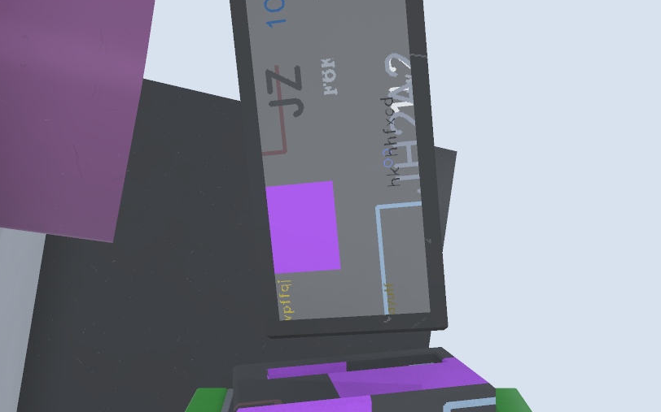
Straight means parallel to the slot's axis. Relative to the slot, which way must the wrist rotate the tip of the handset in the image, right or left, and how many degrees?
Left, 3 degrees
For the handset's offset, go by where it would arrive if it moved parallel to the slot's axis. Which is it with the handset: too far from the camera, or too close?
Too close to the camera, 7.6 mm.
